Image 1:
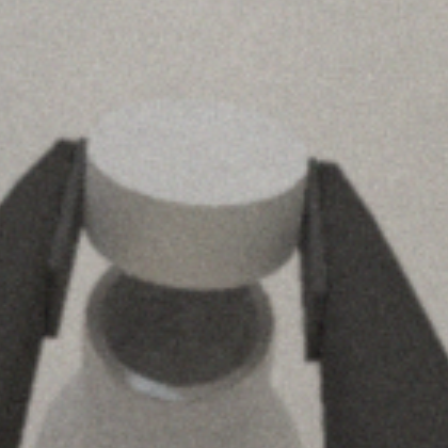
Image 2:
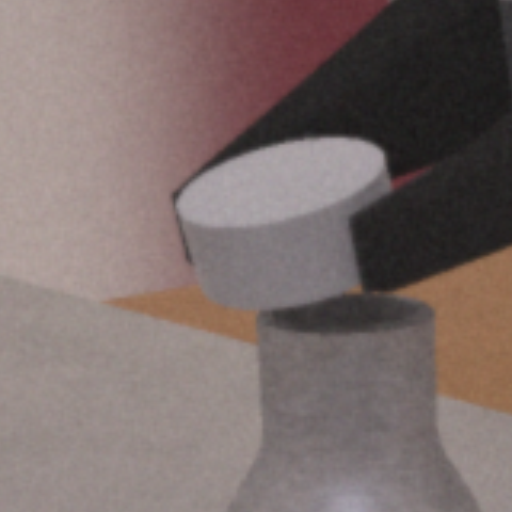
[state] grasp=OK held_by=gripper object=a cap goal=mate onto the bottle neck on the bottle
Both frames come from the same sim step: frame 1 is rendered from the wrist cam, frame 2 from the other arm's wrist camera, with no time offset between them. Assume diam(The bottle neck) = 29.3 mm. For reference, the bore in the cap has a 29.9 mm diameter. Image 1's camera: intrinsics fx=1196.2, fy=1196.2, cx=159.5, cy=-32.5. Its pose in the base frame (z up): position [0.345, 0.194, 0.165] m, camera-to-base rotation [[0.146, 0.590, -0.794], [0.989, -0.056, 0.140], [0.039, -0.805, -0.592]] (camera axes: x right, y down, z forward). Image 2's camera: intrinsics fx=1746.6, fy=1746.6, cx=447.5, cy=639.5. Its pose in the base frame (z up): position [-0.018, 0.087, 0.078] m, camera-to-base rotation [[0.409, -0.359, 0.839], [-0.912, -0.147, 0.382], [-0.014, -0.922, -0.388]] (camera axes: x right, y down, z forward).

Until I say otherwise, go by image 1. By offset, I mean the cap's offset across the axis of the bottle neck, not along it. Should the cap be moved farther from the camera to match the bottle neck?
No

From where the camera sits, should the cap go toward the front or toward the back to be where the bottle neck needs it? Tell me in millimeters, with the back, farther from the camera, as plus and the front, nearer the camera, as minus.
-9.6 mm

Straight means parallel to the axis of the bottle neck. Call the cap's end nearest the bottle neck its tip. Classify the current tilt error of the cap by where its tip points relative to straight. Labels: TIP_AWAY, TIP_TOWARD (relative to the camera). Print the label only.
TIP_TOWARD

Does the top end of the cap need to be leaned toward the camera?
Yes

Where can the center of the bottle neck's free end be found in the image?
[180, 316]

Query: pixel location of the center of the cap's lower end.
[190, 227]

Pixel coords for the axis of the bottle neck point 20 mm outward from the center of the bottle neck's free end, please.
[187, 226]

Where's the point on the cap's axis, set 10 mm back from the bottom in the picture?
[195, 168]

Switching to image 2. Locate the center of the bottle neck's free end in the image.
[345, 310]

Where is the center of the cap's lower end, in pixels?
[301, 262]

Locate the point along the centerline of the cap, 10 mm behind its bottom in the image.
[286, 202]

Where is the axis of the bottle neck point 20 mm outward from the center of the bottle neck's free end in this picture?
[340, 184]

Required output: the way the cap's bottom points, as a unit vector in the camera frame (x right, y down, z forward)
[0.19, 0.79, 0.58]

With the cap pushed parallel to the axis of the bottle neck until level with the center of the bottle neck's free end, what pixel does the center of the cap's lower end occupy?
[304, 320]

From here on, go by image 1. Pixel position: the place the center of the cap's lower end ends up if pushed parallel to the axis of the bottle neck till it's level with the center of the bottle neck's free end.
[187, 266]

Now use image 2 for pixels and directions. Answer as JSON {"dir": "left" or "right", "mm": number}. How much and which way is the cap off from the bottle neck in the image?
{"dir": "left", "mm": 6.7}

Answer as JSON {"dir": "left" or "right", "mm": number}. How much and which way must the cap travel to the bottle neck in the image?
{"dir": "right", "mm": 6.7}
